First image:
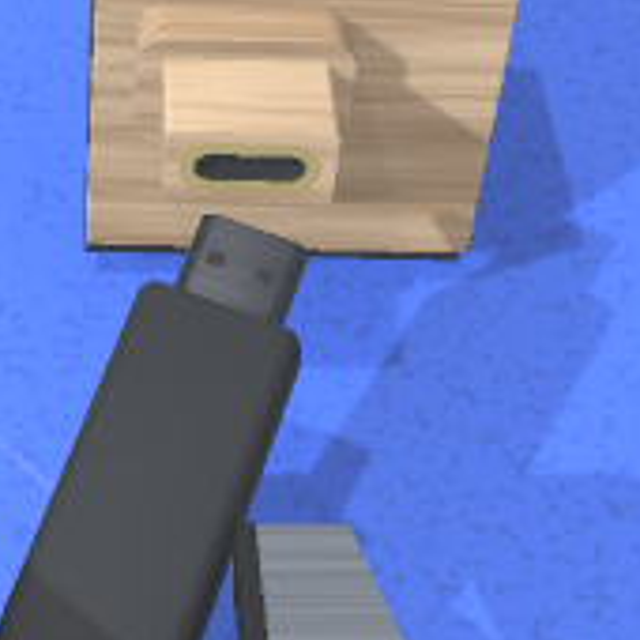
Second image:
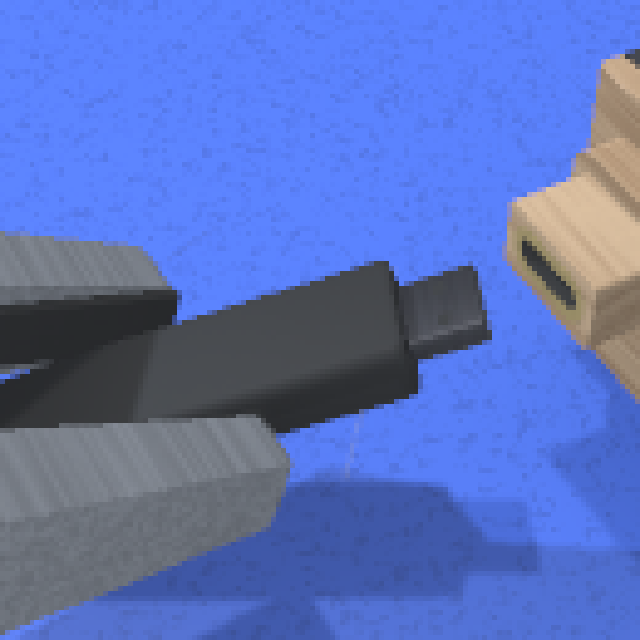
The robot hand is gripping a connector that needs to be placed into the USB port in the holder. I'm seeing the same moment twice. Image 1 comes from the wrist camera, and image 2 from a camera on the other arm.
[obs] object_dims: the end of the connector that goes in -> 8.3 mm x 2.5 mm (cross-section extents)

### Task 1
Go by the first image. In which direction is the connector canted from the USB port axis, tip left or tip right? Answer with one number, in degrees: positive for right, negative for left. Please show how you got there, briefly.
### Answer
Tip at (256, 234)
20 mm back along its center line: (154, 495)
If it were straight, that would be at (276, 469)
The difference has a component of 125.8 px left
At about 15.36 px/mm, that's 125.8 / 15.36 = 8.2 mm
Its rear end leans asin(8.2 / 20) = 24° that way, so its tip points right
=> 24
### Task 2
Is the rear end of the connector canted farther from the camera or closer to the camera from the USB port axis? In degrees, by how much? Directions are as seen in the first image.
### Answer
17° farther
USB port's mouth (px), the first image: (249, 168)
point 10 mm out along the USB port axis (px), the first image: (258, 269)
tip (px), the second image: (483, 300)
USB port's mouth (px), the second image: (548, 274)
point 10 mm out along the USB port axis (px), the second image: (448, 313)
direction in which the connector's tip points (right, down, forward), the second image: [0.94, -0.29, -0.16]
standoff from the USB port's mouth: 6.6 mm
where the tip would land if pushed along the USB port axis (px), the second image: (548, 275)
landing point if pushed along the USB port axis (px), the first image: (251, 168)
